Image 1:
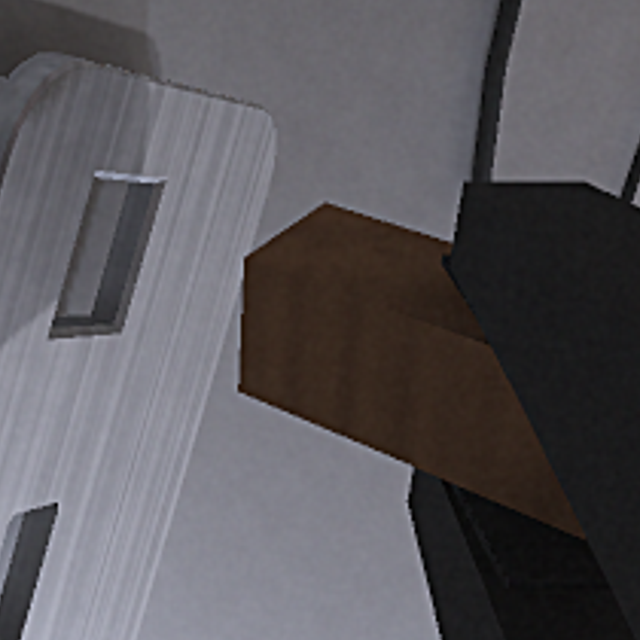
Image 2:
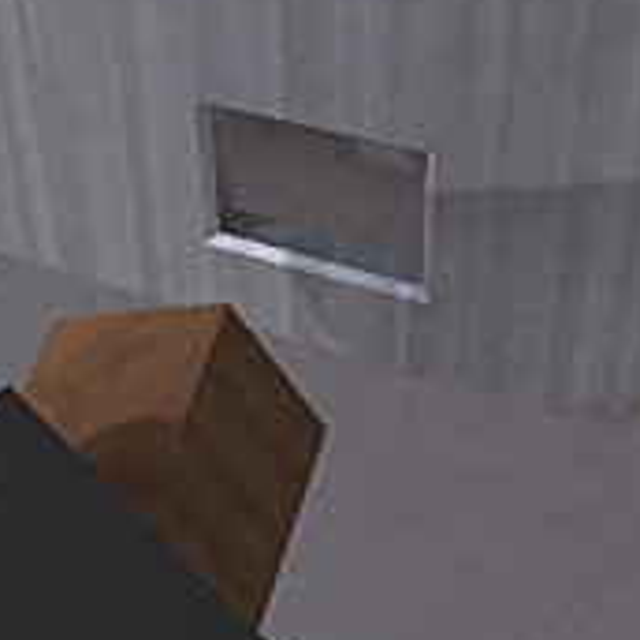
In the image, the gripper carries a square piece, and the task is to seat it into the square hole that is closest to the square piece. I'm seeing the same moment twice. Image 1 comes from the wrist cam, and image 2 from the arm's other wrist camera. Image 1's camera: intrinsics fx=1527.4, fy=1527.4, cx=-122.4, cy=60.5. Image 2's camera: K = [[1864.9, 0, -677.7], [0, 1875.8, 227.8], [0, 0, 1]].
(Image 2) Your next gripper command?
Swing the square piece's back end 7.4° left and 2.1° away from the camera, pivoting on its tip. Twist it 25.8° clockwise, as seen from its back end. Move the square piece 1.2 mm right and 2.1 mm toward the camera. Then push it straight in.
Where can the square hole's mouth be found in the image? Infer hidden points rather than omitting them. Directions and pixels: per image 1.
[109, 255]
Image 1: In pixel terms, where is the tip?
[282, 295]
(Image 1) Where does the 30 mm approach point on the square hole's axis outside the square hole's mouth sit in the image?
[456, 383]
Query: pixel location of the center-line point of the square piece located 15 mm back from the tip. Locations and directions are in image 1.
[458, 360]
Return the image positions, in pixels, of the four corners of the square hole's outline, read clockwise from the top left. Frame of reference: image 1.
[97, 178], [161, 186], [120, 326], [53, 331]
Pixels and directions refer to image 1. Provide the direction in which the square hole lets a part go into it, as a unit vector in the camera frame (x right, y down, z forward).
[-0.79, -0.25, 0.56]
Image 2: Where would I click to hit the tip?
[187, 372]
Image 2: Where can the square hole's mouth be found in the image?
[311, 202]
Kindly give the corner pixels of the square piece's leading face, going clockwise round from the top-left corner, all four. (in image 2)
[53, 319], [228, 302], [327, 428], [150, 435]
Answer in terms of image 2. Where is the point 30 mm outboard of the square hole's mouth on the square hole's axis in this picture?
[106, 552]
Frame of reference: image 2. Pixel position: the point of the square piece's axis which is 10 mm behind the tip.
[138, 497]
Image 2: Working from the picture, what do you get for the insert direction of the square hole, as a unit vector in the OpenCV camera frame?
[0.61, -0.71, 0.36]
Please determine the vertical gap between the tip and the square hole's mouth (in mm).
14.8 mm
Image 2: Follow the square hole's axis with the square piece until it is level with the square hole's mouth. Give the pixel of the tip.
[283, 210]
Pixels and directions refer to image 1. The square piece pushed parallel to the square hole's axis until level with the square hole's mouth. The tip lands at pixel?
[123, 238]
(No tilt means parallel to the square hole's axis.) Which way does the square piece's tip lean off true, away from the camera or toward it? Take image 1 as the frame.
Away
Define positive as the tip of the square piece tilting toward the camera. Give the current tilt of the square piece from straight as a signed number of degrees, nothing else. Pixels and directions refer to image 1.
-7.7
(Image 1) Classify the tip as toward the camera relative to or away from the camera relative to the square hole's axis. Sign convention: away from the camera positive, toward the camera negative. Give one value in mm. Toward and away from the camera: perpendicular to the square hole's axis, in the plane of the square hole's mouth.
+1.6
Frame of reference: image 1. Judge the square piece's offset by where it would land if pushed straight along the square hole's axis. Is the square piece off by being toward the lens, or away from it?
Away from the lens, 1.6 mm.
